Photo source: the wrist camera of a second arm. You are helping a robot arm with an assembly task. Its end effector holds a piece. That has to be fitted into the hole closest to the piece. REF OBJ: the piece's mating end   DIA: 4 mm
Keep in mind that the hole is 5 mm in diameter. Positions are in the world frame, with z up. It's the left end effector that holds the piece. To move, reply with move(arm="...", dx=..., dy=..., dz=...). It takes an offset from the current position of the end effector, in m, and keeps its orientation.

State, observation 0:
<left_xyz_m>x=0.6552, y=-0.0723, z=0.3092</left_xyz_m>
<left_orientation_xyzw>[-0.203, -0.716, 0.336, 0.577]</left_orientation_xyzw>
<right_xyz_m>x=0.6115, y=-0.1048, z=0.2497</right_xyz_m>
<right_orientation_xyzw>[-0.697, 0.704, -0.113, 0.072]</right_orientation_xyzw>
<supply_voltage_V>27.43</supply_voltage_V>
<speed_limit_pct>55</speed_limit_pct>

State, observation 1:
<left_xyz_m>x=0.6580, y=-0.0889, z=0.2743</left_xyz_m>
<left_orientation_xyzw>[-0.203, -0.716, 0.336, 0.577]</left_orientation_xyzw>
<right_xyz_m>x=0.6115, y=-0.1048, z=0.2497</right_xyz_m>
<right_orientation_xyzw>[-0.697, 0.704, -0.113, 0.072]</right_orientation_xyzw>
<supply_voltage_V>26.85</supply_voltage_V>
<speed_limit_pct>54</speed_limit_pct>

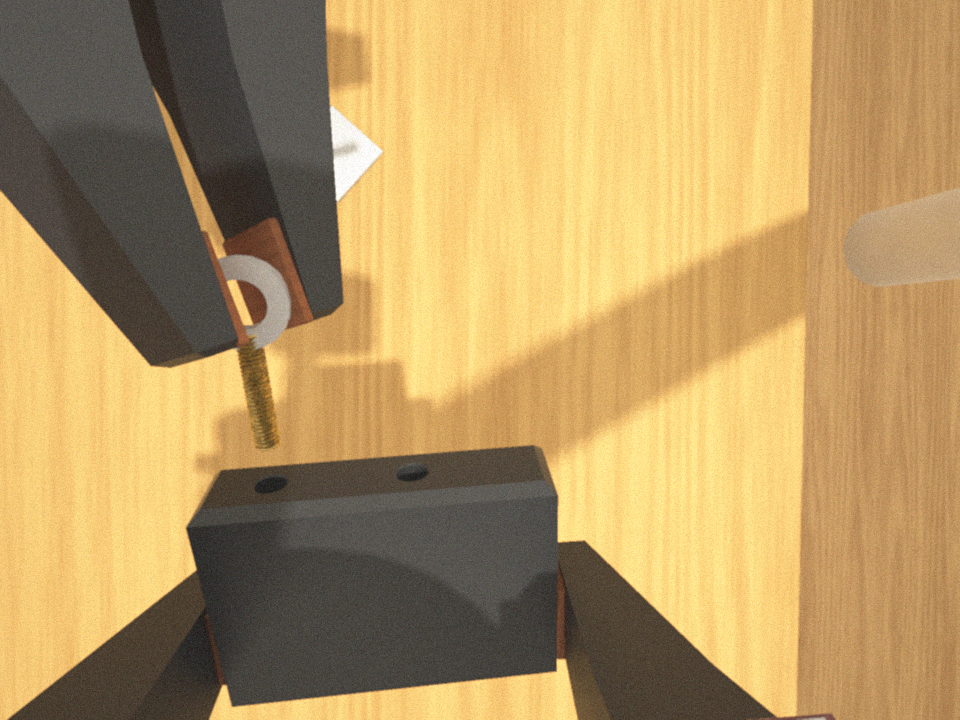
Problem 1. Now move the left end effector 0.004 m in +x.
move(arm="left", dx=0.0040, dy=0.0000, dz=0.0000)

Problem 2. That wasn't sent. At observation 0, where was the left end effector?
x=0.6552, y=-0.0723, z=0.3092
